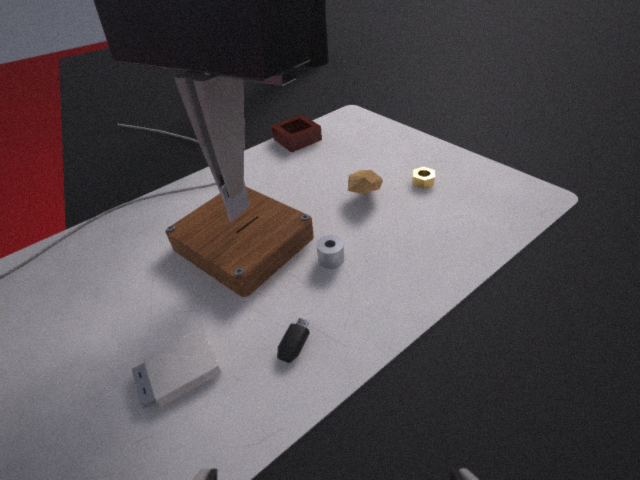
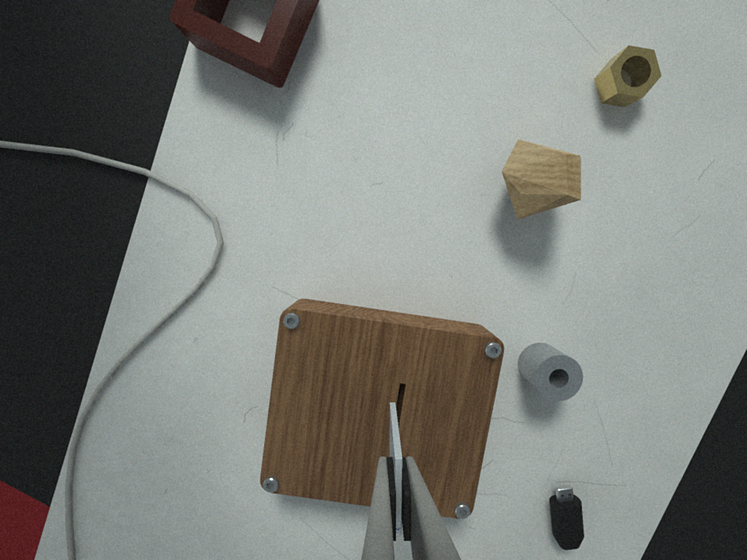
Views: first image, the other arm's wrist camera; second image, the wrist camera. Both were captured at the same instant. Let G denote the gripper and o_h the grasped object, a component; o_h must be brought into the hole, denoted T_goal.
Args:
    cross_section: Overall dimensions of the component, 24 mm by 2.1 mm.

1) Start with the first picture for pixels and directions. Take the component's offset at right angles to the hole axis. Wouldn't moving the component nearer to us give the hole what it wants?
Yes

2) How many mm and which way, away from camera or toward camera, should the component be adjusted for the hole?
1.2 mm toward the camera.

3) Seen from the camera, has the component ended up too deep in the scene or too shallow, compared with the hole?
Too deep

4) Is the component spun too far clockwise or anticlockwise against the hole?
anticlockwise

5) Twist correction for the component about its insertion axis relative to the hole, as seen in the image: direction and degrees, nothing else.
clockwise 8°

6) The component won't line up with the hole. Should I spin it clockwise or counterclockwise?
Spin it 8° clockwise.

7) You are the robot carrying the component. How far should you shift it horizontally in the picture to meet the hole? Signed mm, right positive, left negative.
+3.5 mm
